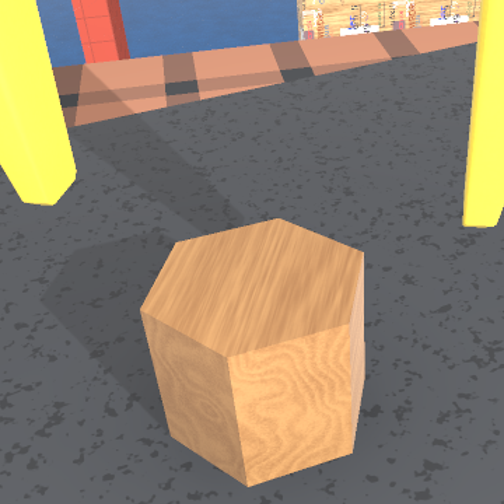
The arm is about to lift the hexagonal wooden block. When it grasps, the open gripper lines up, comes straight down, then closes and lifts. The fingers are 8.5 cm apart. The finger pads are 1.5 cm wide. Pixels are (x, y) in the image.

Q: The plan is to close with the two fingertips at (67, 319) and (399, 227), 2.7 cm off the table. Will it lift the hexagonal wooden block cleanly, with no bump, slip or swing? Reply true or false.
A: false
